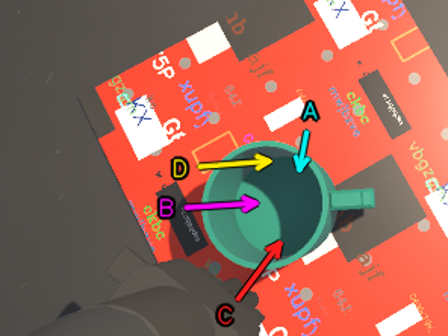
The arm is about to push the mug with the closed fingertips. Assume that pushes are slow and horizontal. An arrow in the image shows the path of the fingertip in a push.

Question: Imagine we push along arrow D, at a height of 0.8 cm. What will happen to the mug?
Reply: It slides, and turns clockwise by about 30° (seen from above).
